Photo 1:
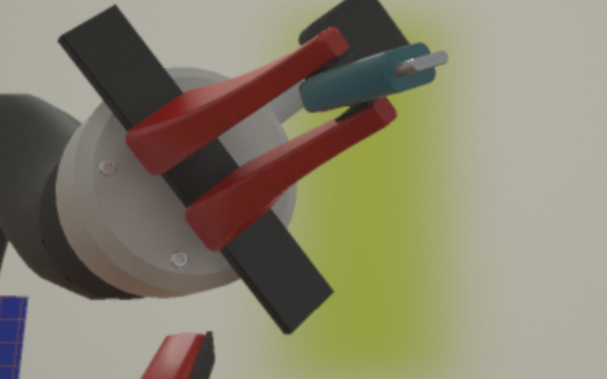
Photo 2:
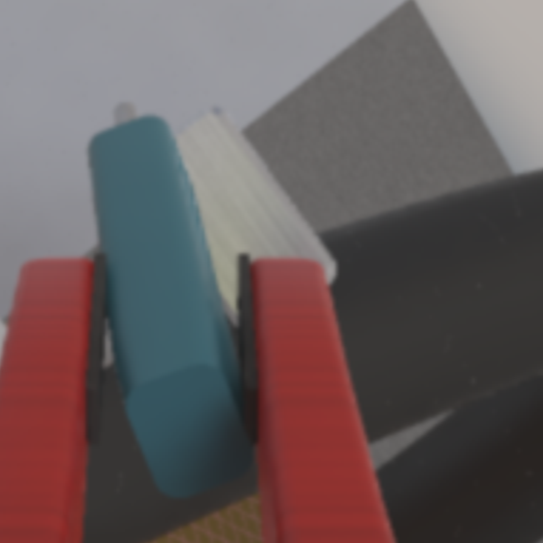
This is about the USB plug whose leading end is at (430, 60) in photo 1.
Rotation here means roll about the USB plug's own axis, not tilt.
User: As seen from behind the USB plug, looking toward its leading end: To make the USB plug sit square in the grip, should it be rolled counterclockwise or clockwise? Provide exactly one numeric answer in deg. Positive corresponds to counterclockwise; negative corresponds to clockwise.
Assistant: -19
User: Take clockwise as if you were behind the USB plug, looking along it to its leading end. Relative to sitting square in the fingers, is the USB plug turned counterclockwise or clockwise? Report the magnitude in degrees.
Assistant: counterclockwise, 19 degrees
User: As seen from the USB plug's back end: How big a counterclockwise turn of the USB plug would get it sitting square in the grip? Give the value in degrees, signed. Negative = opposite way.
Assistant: -19
